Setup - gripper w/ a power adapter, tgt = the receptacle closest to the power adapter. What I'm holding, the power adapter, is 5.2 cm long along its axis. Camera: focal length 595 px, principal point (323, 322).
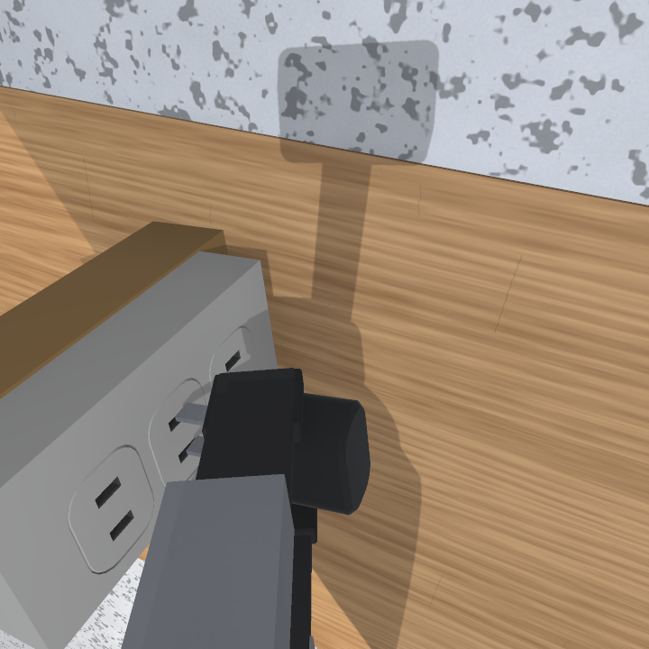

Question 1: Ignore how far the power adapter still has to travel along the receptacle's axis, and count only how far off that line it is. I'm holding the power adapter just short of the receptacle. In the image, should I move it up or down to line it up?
down
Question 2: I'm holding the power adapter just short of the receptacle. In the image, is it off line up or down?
up
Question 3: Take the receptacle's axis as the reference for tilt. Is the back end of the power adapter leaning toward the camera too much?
No
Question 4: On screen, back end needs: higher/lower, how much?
Lower, 6°
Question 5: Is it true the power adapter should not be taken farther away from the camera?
No
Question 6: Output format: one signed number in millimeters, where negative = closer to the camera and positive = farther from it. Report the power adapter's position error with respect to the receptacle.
-5
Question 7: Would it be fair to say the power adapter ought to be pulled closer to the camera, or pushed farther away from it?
pushed
